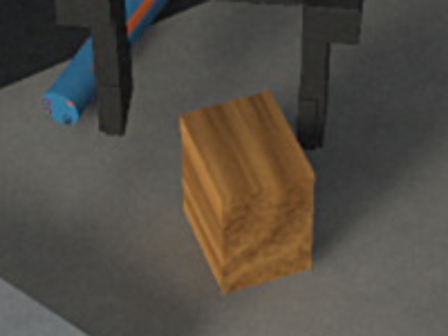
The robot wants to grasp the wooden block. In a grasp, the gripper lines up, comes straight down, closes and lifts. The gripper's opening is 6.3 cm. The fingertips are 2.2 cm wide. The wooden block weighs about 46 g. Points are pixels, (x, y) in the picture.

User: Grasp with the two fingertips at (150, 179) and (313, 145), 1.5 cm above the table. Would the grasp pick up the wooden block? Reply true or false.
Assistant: true
